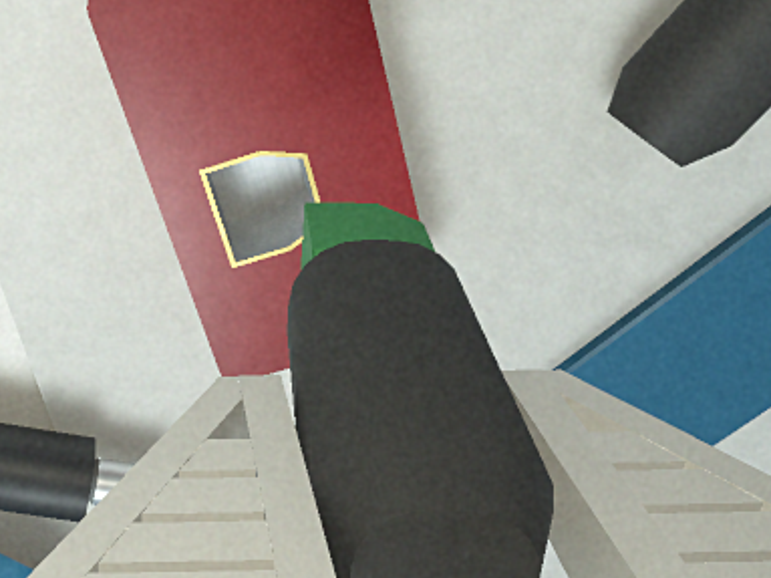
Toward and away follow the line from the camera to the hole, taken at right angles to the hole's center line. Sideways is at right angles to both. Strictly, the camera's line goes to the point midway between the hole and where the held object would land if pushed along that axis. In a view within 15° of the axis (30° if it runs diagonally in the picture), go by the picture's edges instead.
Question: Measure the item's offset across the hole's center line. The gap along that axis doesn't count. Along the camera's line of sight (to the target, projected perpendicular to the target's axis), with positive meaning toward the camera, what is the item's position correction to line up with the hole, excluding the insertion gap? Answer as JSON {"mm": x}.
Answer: {"mm": -4.6}

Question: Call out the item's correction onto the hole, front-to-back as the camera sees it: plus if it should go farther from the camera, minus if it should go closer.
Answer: +4.6 mm

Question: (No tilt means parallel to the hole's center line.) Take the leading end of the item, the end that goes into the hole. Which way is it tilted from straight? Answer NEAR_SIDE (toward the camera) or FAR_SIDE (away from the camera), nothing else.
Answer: FAR_SIDE

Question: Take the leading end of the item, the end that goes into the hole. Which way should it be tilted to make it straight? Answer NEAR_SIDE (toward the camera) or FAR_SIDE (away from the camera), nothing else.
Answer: NEAR_SIDE

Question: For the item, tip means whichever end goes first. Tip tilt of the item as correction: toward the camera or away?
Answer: As correction, the tip should be tilted 5.8° toward the camera.

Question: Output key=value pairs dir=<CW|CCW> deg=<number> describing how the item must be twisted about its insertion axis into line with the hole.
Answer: dir=CCW deg=17.9

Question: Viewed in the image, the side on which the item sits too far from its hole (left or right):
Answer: Right

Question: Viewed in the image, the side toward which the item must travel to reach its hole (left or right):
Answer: Left

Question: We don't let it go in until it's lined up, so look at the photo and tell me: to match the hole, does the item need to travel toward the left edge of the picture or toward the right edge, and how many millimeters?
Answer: Toward the left edge, 8.0 mm

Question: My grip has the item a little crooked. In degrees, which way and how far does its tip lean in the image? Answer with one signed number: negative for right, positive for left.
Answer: -4.7°

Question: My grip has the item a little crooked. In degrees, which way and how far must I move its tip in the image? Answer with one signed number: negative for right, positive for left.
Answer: 4.7°

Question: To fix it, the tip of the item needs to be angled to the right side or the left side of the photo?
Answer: It needs to be angled to the left side.
